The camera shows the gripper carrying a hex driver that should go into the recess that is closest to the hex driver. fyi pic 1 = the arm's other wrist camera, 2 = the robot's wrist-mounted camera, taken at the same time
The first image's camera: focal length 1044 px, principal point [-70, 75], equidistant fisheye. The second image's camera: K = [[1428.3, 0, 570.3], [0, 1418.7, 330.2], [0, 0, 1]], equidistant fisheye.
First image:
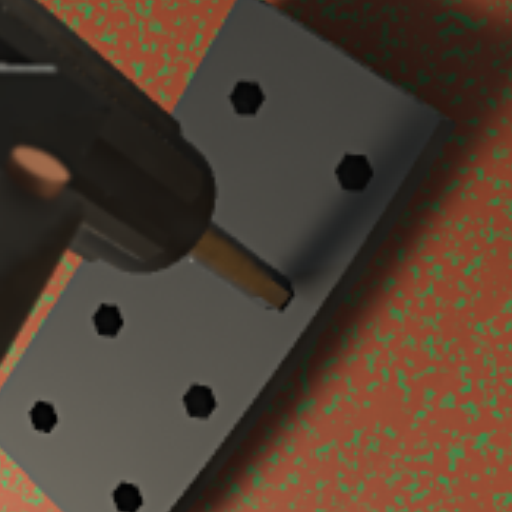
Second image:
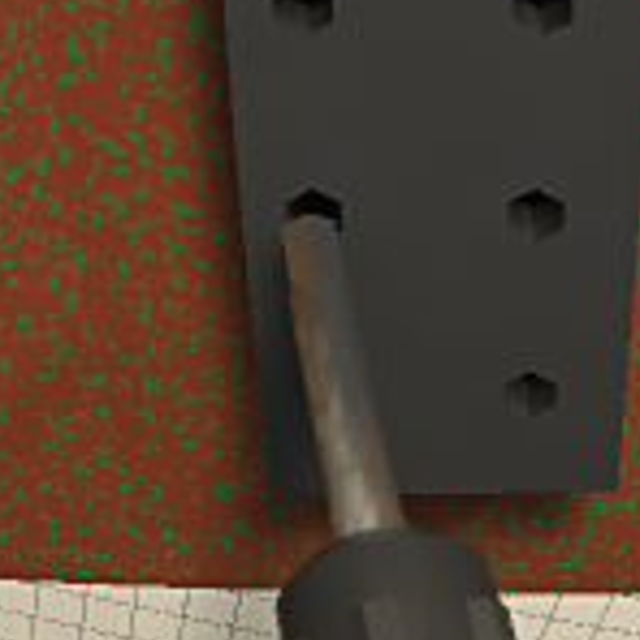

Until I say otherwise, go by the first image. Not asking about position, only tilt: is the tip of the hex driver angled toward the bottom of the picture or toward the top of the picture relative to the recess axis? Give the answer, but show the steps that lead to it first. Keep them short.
Tip at [274, 292]
50 mm back along its center line: [152, 205]
If it were straight, that would be at [151, 316]
The difference has a component of 109.5 px toward the top of the picture
At about 6.61 px/mm, that's 109.5 / 6.61 = 16.6 mm
Its tail end leans asin(16.6 / 50) = 19° that way, so its tip points toward the bottom of the picture
Answer: down

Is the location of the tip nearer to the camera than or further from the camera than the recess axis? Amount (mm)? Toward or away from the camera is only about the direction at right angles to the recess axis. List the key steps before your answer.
The first image: tip at [274, 292], recess at [275, 292]
The second image: tip at [307, 232], recess at [314, 216]
Let g be the gap along the axis, d the offset away from the first image's camera, and s the offset downward in the first image
s ≈ 0.0 mm
In the first image it looks 0.3 mm out along the axis: 0.37 g + 0.93 d = 0.3
In the second image it looks 2.0 mm out along the axis: 0.52 g - 0.73 d - 0.44 s = 2.0
Solving: g = 2.8 mm, d = -0.8 mm
Answer: 0.8 mm nearer
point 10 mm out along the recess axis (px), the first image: [256, 296]
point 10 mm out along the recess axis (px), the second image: [306, 260]
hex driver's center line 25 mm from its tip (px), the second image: [340, 394]
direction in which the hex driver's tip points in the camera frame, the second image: [-0.26, -0.75, 0.60]
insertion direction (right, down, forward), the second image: [-0.06, -0.58, 0.81]
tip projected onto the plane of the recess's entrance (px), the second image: [310, 220]
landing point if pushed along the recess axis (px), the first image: [279, 291]
